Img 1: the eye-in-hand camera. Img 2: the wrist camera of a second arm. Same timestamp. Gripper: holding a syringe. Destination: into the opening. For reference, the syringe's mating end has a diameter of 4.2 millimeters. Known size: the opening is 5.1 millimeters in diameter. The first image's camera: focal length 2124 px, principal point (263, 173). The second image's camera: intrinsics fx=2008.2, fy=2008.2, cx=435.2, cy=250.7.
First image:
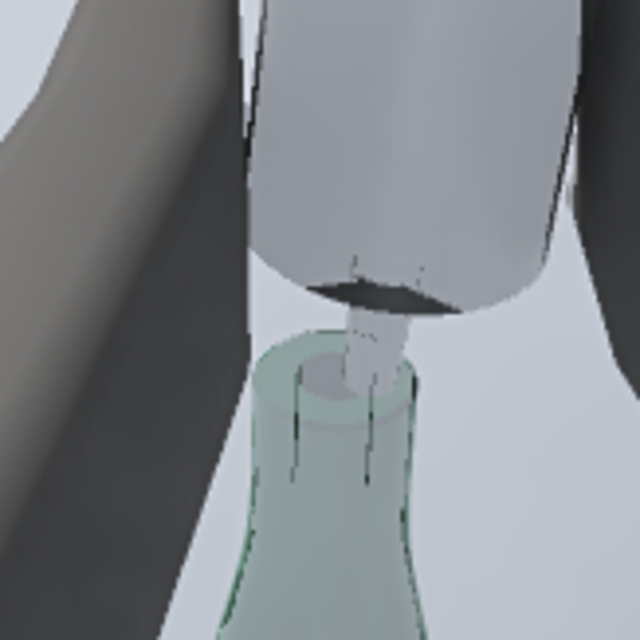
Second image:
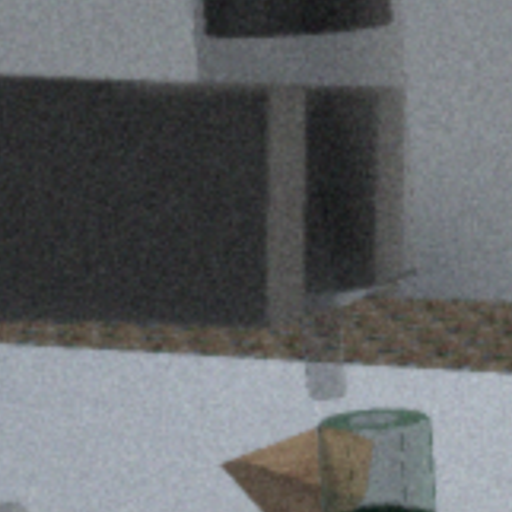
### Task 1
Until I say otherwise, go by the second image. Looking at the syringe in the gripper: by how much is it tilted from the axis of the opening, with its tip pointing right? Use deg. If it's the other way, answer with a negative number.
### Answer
0
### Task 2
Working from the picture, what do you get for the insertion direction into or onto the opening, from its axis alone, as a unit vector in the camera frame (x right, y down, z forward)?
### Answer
[0.06, 0.99, 0.11]
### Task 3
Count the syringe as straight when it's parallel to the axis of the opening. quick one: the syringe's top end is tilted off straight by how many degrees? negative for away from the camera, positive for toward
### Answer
+5°
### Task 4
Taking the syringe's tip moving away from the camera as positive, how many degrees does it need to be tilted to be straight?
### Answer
-5°
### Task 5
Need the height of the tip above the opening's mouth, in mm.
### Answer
2.6 mm
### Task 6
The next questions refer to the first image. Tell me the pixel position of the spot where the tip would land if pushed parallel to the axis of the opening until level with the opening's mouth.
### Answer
(367, 413)
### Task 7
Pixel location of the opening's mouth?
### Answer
(335, 375)
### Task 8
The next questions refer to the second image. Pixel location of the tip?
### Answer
(326, 395)
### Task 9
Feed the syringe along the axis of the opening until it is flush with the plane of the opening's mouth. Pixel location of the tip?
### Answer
(328, 423)
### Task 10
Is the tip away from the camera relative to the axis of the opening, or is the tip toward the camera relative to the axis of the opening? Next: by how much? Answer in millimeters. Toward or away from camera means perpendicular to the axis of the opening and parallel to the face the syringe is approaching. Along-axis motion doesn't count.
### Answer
toward, 0.5 mm
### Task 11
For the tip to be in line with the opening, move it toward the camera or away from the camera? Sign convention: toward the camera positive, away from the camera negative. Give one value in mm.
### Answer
-0.5
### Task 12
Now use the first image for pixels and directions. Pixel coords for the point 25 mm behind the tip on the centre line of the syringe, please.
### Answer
(424, 29)
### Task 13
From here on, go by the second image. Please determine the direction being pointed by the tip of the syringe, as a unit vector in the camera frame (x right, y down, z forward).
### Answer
[0.06, 0.98, 0.19]
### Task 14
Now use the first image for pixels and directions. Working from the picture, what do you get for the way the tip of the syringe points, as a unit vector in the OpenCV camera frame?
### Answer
[-0.10, 0.85, 0.52]
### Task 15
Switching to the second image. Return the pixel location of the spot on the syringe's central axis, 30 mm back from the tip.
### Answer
(303, 76)
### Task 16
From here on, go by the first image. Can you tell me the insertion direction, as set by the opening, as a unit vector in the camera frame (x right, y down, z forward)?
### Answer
[-0.02, 0.84, 0.54]
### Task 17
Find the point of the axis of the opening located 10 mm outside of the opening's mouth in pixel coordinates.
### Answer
(341, 249)
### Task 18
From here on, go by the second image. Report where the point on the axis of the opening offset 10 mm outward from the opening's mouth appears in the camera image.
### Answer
(366, 314)
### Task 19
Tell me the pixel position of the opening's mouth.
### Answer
(373, 419)
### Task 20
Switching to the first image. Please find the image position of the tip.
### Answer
(368, 380)
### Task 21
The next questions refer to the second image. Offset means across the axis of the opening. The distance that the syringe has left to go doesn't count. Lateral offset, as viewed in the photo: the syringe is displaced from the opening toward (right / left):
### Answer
Left
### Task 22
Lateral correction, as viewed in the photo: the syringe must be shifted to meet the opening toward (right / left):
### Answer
Right
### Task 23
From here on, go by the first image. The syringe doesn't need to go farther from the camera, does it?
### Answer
Yes, it does.
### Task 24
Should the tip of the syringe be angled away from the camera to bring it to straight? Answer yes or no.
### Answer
yes
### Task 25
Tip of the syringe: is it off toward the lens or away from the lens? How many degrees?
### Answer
Toward the lens, 2°
